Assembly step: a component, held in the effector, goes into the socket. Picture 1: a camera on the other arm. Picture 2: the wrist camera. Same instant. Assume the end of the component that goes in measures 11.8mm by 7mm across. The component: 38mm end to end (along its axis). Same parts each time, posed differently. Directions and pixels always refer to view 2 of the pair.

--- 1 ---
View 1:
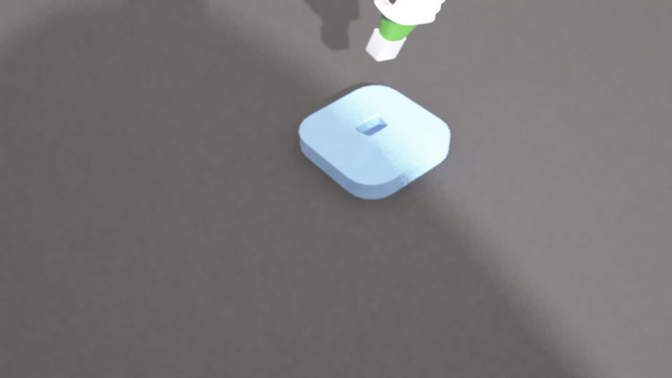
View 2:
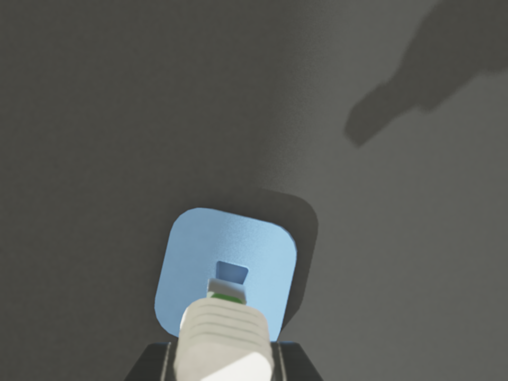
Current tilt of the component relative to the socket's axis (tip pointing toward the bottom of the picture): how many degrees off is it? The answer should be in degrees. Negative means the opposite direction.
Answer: -20
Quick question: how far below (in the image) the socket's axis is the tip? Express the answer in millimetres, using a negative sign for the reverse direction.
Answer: 0.9
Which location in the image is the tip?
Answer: (224, 290)
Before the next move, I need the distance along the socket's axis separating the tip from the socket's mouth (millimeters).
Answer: 31.4

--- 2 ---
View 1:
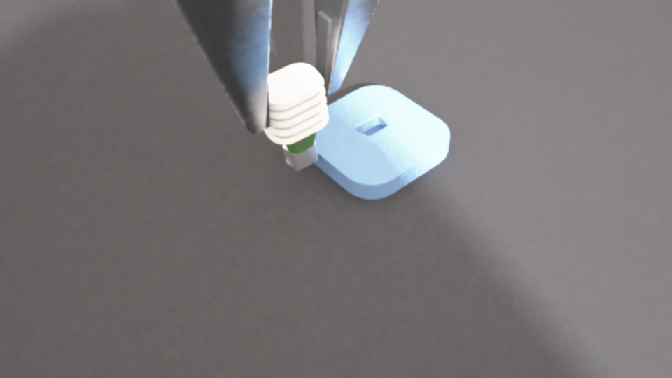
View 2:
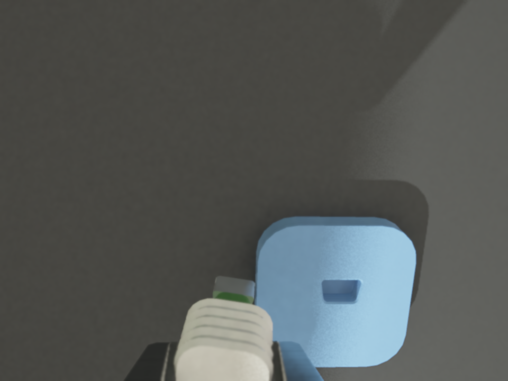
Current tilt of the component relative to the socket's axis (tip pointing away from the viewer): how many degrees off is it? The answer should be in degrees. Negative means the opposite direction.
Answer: -1
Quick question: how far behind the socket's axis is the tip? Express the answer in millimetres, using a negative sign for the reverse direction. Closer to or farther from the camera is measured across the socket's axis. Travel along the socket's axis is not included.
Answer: -10.4
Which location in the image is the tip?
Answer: (234, 287)
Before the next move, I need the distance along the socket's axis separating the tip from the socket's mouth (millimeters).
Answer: 0.7

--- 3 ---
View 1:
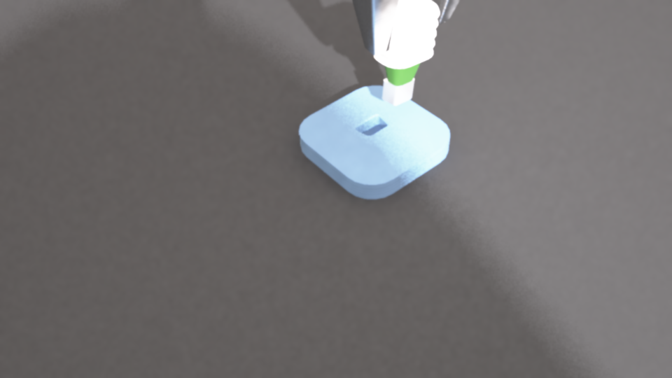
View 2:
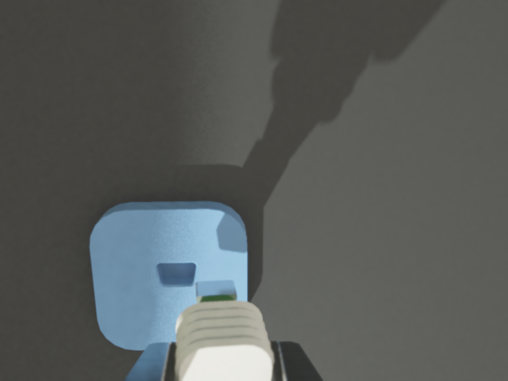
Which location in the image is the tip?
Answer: (214, 290)
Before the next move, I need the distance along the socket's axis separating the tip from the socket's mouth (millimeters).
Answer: 7.9

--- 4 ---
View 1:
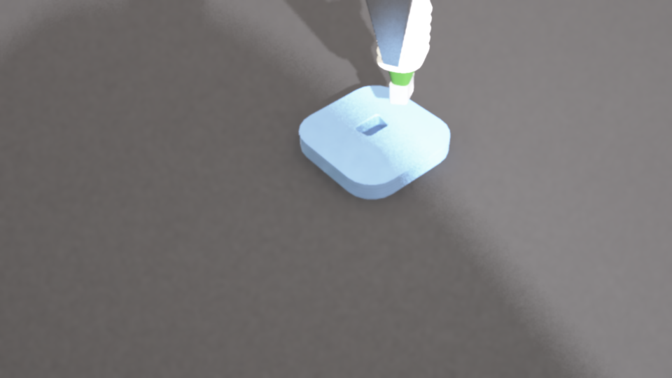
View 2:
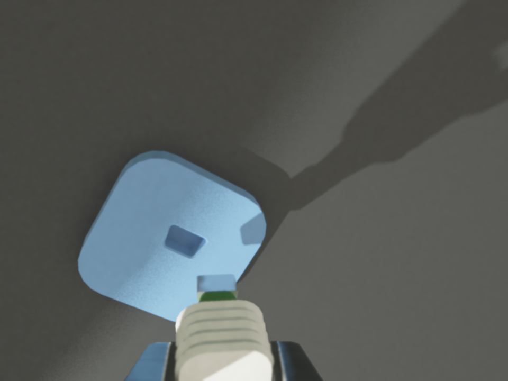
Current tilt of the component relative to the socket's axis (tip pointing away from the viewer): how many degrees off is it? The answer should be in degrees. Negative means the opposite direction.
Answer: 0
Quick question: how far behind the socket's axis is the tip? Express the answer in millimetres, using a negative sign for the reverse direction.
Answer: 10.0
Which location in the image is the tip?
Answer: (215, 283)
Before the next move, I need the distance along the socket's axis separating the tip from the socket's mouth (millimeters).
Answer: 10.4

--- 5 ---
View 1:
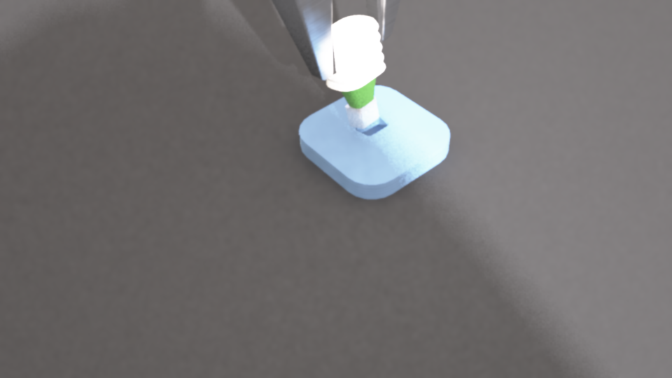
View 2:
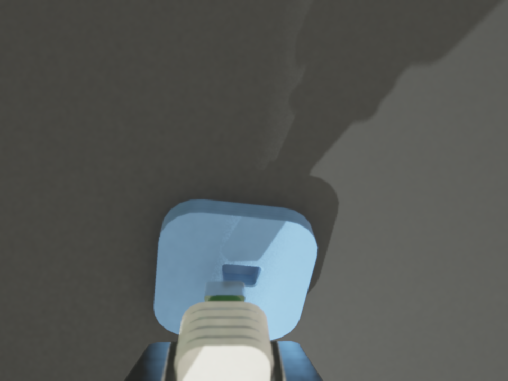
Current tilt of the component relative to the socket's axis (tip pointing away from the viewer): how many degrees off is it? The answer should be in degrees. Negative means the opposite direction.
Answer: 12
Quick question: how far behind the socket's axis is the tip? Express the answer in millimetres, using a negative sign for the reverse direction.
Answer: 0.7
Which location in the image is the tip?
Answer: (224, 290)
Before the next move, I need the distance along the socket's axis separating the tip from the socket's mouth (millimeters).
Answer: 6.0

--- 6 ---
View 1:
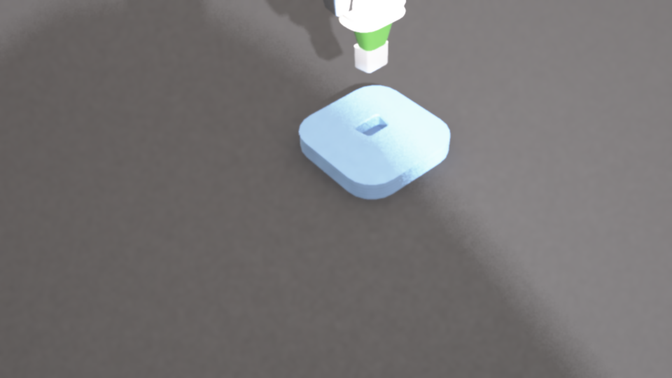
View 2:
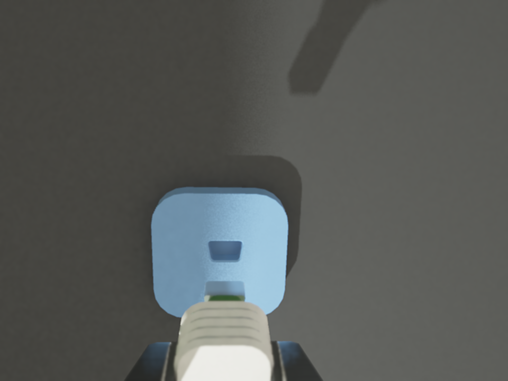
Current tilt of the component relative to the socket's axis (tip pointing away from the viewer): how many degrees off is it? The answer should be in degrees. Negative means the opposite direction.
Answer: 0
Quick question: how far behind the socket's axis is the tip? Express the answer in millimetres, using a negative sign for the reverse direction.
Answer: 0.0
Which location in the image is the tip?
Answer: (224, 290)
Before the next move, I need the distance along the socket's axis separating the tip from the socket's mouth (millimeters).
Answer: 28.9
